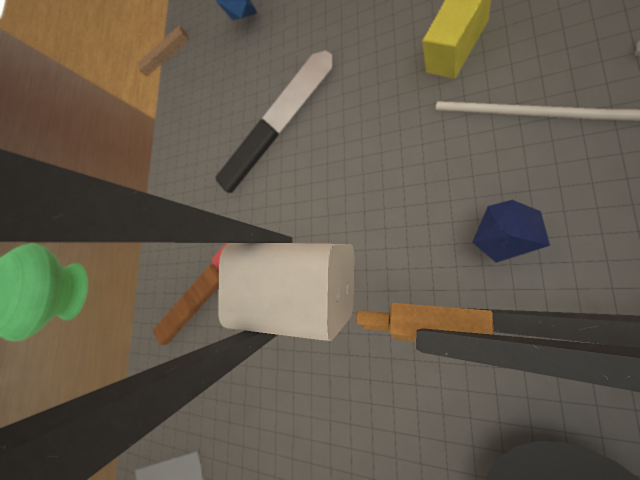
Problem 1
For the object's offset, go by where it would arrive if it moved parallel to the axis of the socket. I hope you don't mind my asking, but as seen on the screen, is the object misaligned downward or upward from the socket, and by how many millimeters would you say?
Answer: Downward, 9.7 mm
